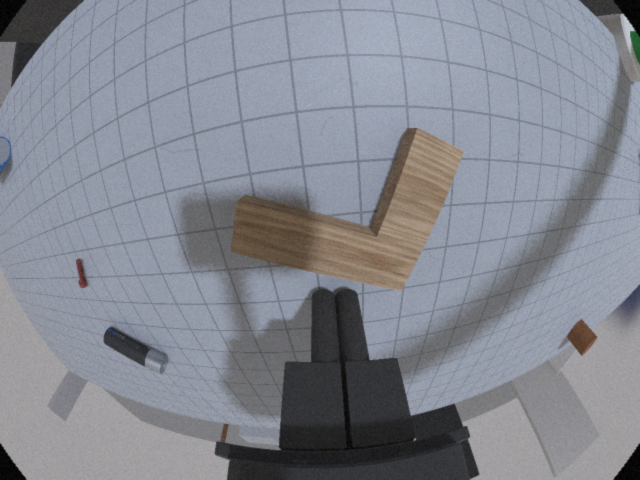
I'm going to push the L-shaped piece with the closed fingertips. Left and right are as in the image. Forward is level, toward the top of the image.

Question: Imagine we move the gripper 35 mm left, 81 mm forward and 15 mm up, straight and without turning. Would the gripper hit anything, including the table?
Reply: Yes.

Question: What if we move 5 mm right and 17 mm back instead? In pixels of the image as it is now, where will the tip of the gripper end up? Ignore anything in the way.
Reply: (341, 317)

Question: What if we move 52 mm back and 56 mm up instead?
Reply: (336, 420)
